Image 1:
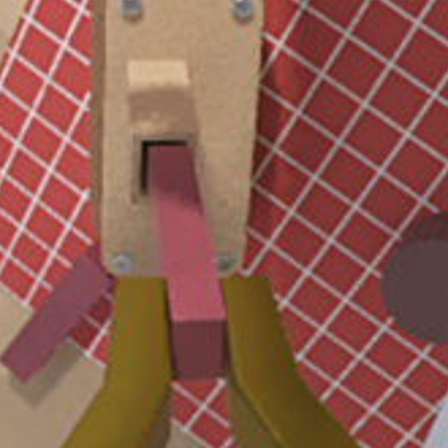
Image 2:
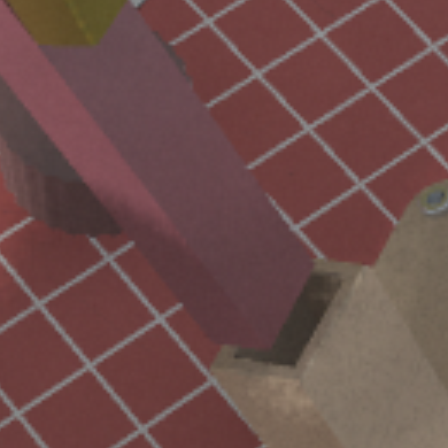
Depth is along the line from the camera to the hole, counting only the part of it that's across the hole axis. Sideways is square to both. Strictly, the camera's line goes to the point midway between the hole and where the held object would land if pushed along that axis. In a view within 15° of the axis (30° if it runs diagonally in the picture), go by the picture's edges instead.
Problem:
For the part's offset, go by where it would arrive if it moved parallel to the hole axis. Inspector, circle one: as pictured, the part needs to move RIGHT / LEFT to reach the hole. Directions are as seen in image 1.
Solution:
Left

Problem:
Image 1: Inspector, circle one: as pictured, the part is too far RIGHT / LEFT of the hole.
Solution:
Right

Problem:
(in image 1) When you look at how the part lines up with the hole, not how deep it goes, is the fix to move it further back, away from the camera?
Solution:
Yes

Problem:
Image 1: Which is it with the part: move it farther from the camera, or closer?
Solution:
Move it farther from the camera, 1 mm.
